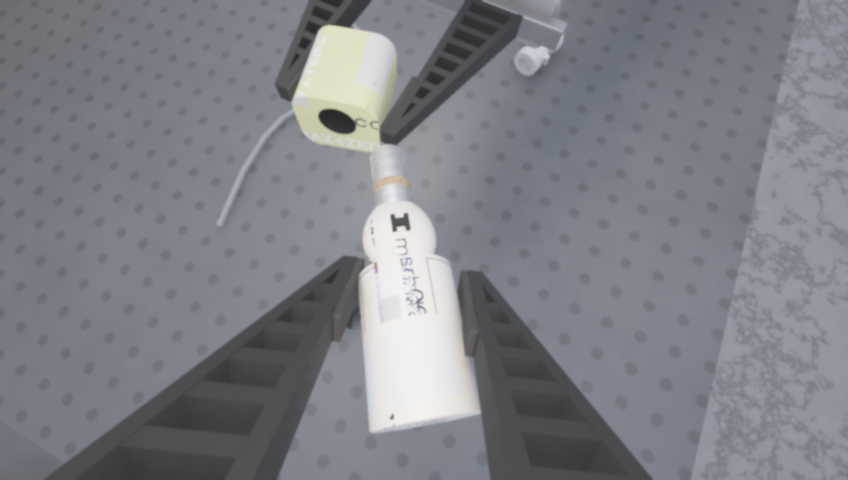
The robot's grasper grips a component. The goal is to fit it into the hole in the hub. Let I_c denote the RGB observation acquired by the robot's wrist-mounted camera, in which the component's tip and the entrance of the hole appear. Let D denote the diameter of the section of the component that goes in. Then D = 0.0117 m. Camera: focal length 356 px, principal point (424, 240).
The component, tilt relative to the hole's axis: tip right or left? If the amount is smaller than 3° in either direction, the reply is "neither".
left
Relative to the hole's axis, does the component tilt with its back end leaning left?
no
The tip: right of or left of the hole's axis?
right
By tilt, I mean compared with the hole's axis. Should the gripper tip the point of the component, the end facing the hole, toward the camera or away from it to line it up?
Toward the camera
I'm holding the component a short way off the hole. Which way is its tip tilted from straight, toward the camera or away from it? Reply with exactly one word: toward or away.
away
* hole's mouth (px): (337, 122)
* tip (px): (387, 156)
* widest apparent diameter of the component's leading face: 33 px
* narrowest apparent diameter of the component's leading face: 23 px
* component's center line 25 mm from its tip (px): (396, 218)
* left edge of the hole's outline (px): (318, 115)
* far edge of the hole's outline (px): (335, 132)
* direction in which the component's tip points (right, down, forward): [-0.16, -0.86, 0.49]
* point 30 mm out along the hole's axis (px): (313, 198)
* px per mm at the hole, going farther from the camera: 1.7
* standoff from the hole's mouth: 10.2 mm
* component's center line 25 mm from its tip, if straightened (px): (370, 224)
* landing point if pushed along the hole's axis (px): (393, 131)
